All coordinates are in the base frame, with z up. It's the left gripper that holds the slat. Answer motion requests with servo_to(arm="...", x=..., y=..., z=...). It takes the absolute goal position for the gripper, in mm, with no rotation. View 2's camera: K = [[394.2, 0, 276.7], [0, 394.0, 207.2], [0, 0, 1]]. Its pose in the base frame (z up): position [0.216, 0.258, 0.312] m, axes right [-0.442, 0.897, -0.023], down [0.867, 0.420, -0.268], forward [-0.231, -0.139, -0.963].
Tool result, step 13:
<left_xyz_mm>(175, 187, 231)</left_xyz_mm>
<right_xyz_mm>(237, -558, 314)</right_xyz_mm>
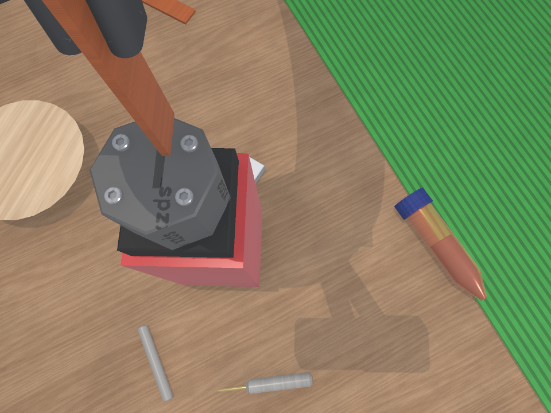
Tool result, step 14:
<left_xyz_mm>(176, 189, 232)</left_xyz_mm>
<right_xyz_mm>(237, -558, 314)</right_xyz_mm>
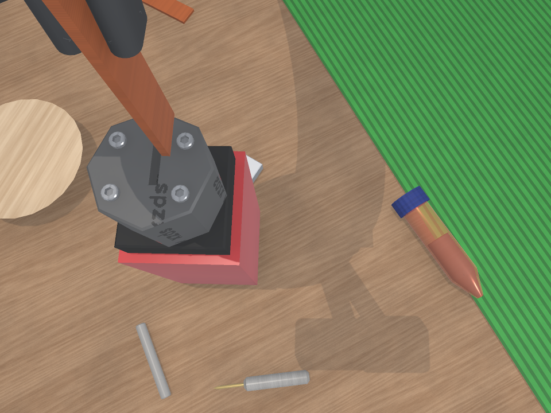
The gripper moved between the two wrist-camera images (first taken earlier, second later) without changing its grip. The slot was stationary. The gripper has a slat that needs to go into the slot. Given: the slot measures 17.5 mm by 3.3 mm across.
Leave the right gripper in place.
servo_to(arm="right", x=237, y=-558, z=314)
